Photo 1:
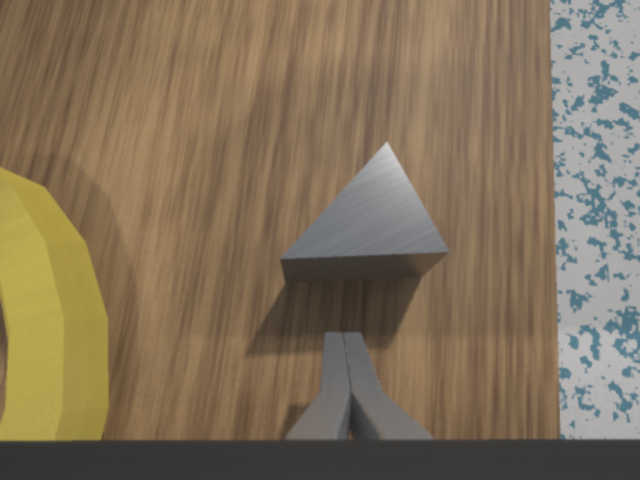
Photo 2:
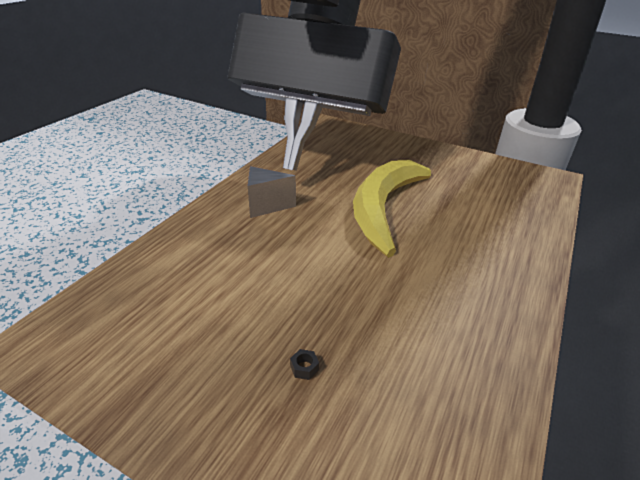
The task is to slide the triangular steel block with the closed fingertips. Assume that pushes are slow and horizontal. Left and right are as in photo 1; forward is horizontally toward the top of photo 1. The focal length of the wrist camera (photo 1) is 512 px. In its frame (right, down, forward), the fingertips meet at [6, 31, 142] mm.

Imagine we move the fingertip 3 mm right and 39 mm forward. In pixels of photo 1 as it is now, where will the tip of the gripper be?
[351, 218]

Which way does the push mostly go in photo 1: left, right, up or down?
up

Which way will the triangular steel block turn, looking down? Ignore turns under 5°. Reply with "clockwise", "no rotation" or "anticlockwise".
clockwise

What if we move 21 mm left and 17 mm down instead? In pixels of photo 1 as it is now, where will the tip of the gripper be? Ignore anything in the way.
[269, 354]

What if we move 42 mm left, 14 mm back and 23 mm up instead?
[164, 407]

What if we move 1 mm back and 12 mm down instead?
[339, 358]

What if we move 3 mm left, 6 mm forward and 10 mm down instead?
[328, 333]

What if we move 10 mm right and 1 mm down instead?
[376, 351]
